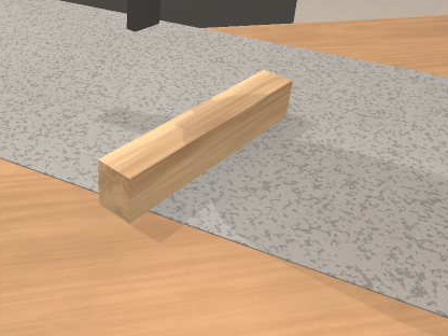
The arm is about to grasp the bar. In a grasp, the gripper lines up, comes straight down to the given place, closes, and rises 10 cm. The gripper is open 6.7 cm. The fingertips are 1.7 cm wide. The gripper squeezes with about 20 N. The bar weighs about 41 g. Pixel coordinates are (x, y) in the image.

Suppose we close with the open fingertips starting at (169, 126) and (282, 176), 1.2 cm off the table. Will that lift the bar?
Yes
